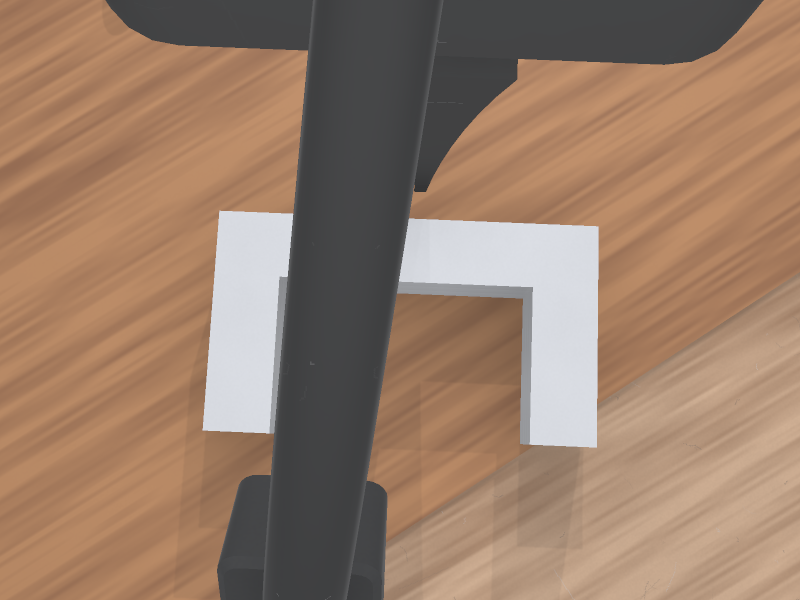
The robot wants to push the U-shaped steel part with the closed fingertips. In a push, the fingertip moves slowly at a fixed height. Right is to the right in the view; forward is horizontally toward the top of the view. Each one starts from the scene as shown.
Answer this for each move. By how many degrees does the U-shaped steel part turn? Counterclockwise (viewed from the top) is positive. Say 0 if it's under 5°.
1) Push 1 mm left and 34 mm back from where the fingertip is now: 0
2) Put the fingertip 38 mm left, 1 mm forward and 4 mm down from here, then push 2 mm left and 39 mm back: 18
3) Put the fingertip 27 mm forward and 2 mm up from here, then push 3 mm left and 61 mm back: 0
